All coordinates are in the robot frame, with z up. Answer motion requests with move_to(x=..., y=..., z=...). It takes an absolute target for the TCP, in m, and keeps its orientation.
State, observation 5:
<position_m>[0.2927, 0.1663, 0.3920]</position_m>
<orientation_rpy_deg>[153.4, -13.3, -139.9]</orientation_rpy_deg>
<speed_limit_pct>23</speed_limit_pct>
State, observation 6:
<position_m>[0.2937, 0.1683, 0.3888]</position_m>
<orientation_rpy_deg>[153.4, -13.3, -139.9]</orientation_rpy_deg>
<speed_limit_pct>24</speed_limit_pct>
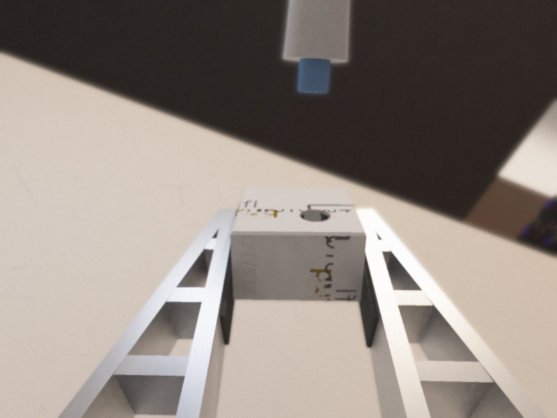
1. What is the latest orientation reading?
[153.4, -13.3, -139.9]

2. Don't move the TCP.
move_to(x=0.2937, y=0.1683, z=0.3888)
